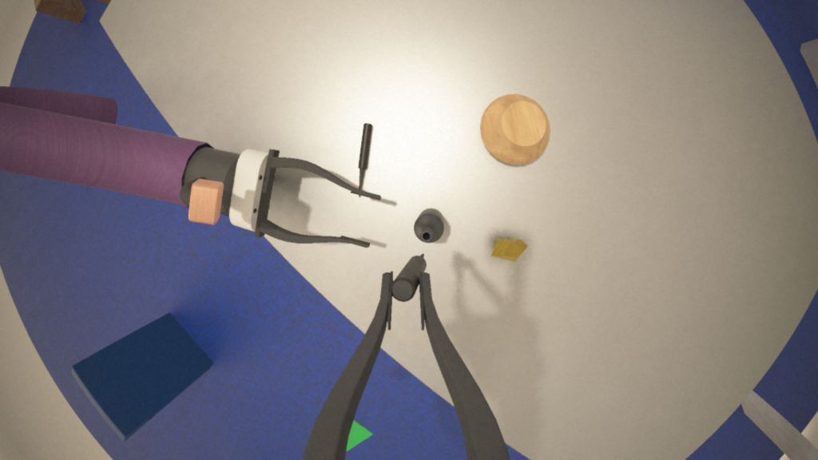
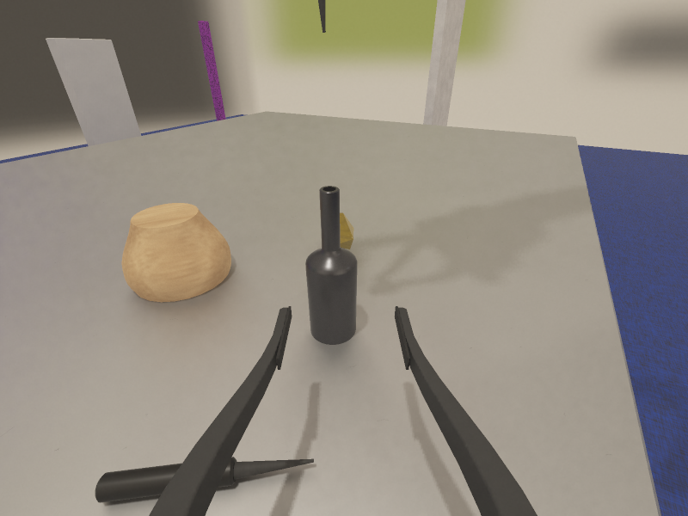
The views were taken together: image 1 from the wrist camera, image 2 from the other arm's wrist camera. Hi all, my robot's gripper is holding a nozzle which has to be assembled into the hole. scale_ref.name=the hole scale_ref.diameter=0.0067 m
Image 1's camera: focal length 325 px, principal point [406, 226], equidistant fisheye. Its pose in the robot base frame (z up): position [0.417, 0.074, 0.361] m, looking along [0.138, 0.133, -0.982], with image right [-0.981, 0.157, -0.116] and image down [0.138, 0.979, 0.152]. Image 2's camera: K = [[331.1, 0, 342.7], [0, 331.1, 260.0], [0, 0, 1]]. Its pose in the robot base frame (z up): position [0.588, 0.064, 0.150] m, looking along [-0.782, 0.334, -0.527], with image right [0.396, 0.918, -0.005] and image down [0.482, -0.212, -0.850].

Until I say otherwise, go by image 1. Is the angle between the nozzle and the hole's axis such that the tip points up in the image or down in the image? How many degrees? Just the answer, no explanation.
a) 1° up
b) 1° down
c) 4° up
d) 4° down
d
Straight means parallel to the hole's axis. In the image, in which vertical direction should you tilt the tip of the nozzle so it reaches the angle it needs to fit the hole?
Up
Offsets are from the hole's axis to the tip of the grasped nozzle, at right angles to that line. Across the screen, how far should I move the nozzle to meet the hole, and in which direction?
1.5 mm to the left
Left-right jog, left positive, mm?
1.5 mm
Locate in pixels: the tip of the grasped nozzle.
[423, 254]
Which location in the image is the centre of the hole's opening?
[426, 236]
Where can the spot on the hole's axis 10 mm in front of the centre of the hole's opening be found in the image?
[425, 238]
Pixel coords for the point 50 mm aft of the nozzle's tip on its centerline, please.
[413, 271]
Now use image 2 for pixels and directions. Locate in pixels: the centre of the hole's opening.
[329, 189]
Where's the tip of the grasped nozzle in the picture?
[324, 32]
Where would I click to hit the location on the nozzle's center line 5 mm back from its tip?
[323, 17]
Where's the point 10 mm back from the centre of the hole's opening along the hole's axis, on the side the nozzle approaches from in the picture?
[328, 169]
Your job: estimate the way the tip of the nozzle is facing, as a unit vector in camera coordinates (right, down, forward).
[0.06, 0.82, 0.57]
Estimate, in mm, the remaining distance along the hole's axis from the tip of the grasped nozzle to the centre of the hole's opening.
64.5 mm
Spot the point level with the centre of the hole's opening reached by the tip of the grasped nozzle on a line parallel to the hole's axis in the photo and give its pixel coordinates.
[328, 188]
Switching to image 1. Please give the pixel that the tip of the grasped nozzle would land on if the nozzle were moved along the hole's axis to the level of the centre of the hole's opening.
[428, 236]
